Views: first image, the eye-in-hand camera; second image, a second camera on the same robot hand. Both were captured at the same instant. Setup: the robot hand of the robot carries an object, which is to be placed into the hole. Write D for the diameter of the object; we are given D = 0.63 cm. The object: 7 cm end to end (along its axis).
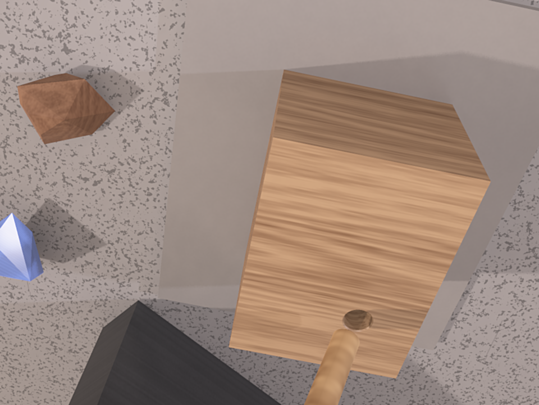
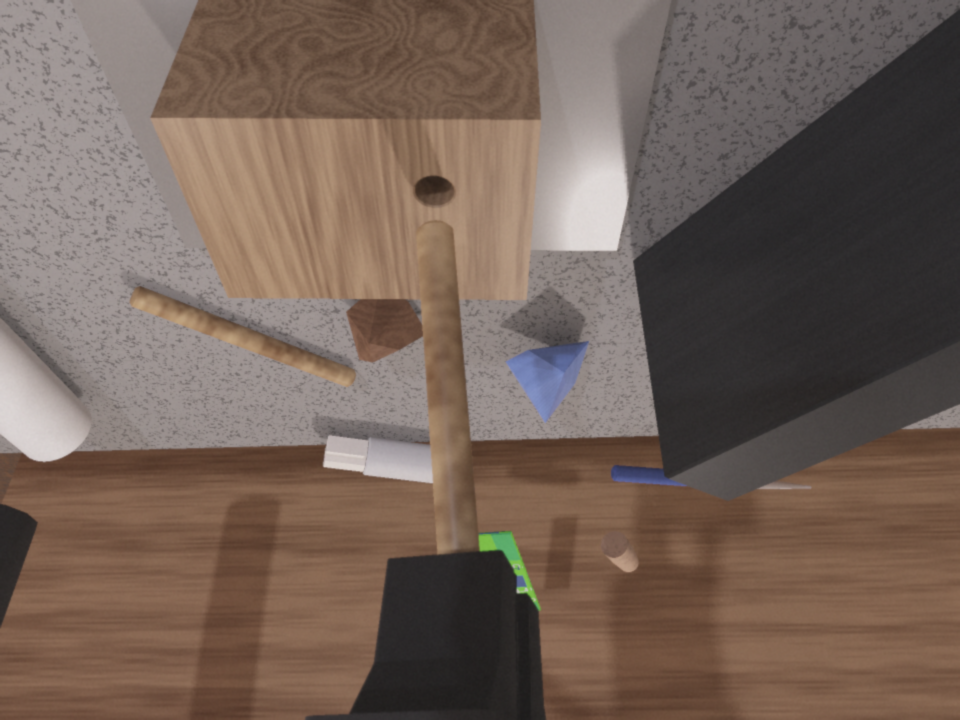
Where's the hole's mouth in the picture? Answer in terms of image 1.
x=357, y=320
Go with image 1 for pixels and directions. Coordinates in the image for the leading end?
x=347, y=336
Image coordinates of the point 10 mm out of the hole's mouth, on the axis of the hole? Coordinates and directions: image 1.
x=360, y=353
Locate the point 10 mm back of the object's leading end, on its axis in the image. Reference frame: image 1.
x=334, y=369
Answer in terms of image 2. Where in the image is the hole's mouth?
x=434, y=192
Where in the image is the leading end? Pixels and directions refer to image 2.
x=434, y=226
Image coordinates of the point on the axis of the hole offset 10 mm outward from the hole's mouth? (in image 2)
x=431, y=234
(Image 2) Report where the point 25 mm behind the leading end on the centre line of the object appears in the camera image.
x=445, y=368
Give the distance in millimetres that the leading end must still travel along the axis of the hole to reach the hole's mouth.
5 mm
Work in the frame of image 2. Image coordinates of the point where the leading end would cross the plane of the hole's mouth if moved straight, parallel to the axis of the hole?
x=435, y=203
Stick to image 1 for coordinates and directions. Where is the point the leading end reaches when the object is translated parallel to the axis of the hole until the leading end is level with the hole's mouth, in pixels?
x=346, y=319
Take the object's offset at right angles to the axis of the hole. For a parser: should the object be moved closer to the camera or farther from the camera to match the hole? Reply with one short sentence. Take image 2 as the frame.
It should be moved closer to the camera.
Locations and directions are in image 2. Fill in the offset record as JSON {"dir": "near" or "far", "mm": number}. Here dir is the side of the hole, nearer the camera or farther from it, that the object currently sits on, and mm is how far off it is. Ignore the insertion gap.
{"dir": "far", "mm": 3}
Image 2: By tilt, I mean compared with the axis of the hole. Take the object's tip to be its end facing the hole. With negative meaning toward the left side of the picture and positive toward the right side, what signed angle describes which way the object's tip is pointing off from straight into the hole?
-7°
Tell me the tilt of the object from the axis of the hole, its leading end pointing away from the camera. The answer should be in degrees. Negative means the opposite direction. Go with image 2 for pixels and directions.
-17
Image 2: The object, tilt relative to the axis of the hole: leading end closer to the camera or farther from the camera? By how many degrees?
17 deg closer
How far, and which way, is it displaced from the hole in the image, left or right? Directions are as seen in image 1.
3 mm left
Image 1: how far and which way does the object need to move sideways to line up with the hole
3 mm right
